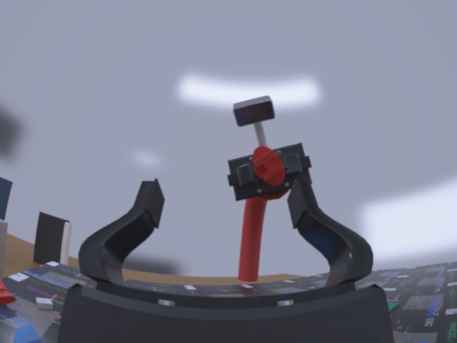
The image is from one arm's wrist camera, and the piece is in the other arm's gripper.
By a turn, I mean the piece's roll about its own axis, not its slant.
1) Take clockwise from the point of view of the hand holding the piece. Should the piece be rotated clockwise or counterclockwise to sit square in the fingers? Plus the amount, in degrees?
counterclockwise, 20°
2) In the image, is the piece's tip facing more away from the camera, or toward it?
toward
